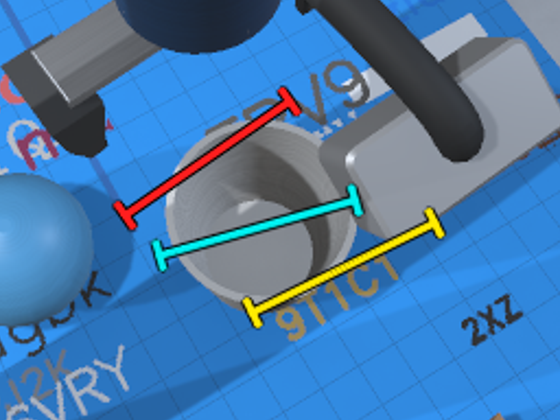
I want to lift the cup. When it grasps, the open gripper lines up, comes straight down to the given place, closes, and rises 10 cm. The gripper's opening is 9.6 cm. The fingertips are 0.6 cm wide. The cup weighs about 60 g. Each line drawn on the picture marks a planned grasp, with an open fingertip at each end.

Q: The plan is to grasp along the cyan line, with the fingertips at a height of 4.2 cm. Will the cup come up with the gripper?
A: Yes.
